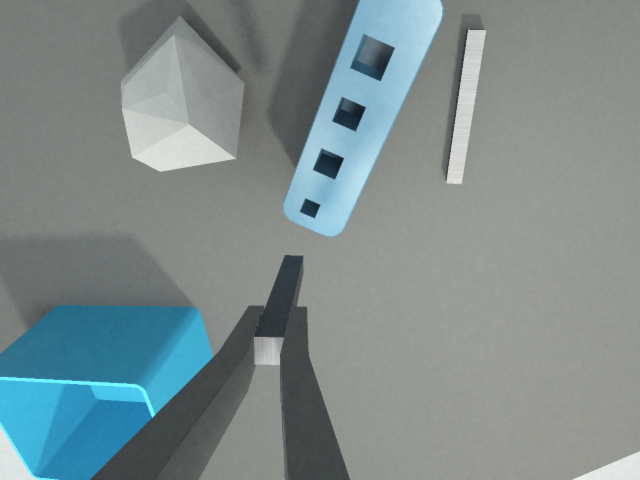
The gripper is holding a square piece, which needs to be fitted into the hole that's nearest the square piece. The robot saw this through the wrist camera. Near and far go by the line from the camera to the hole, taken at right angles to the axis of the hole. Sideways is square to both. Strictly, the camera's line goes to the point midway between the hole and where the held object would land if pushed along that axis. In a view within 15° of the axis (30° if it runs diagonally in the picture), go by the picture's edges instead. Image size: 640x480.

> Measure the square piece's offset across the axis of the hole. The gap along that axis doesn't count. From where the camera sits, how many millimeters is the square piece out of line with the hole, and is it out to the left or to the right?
4.5 mm, to the right
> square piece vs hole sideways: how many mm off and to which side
4.5 mm, right
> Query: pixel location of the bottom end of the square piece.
(294, 264)
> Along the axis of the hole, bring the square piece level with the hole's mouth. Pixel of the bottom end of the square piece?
(313, 223)
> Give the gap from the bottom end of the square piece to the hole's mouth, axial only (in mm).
39.0 mm
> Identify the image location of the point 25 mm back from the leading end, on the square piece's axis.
(288, 285)
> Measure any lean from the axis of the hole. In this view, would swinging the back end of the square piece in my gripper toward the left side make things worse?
No
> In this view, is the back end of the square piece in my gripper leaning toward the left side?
No
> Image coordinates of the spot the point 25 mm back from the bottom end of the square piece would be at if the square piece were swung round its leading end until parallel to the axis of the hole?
(277, 299)
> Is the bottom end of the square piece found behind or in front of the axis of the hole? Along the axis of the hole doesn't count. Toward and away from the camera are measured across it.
behind
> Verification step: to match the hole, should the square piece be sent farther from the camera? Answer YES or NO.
NO
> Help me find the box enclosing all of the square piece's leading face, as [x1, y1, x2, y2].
[284, 255, 303, 273]
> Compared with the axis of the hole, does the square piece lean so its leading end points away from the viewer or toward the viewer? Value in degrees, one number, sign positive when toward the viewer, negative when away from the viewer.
-16
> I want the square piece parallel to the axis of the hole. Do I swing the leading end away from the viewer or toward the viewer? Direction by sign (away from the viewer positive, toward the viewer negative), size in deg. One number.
-16
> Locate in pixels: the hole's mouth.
(310, 208)
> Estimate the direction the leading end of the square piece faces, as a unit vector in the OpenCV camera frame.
[0.03, -0.25, 0.97]
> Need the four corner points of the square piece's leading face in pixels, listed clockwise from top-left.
(284, 255), (303, 255), (303, 273), (284, 272)
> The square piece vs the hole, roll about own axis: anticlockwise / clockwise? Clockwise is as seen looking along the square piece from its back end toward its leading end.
anticlockwise
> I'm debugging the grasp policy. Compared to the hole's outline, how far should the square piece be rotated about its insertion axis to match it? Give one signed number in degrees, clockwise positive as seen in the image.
22°
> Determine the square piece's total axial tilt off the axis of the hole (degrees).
16°
